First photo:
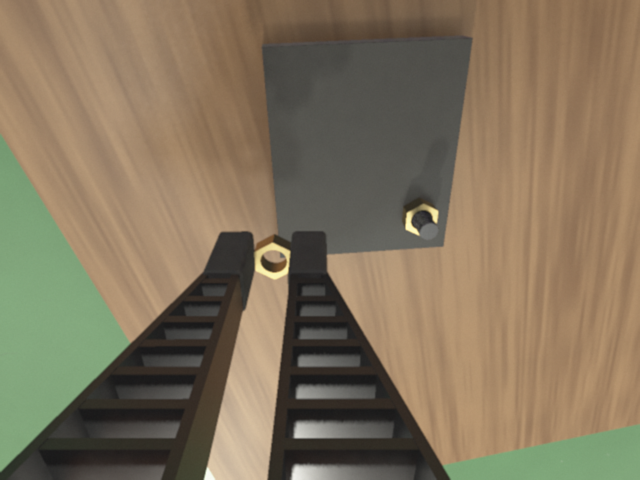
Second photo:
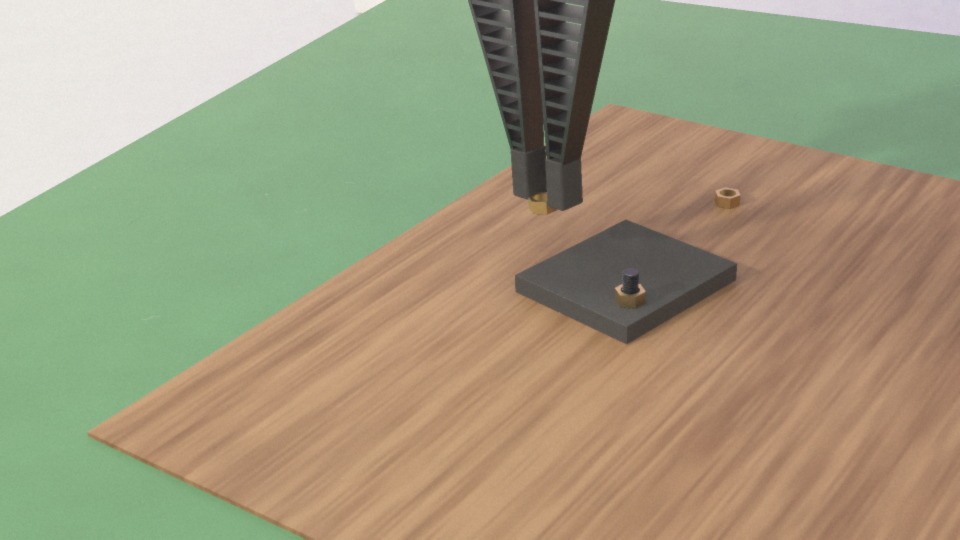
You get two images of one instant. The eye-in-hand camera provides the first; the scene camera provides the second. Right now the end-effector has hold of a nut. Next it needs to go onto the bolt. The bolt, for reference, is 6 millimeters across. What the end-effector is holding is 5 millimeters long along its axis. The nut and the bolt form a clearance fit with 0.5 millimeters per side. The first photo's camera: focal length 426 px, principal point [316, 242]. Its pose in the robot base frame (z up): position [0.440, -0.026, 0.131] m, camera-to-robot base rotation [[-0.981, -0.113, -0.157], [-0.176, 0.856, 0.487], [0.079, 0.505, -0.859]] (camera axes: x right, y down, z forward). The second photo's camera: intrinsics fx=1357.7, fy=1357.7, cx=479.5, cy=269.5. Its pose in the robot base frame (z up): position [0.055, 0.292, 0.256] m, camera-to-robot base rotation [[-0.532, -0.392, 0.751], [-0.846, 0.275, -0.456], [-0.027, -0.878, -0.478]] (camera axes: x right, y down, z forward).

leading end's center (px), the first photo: [275, 251]
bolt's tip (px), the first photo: [429, 231]
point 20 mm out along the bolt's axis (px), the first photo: [453, 270]
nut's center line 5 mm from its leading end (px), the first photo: [273, 261]
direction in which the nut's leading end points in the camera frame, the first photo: [0.00, -0.49, 0.87]
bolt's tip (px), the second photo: [630, 271]
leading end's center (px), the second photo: [543, 209]
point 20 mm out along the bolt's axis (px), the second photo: [632, 221]
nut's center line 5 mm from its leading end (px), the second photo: [542, 197]
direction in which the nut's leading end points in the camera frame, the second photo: [0.07, 0.91, 0.41]
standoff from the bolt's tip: 9 mm
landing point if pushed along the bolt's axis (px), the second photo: [543, 230]
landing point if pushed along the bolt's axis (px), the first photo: [275, 235]
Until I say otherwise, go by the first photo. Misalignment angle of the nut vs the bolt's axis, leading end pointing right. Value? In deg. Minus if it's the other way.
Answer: 4
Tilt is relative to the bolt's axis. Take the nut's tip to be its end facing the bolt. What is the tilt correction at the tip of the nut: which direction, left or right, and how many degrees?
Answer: Left, 4°
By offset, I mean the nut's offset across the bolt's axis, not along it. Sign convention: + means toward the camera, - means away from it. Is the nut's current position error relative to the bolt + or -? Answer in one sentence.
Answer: The error is +.
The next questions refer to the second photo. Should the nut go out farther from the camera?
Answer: No
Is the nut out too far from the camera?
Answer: Yes
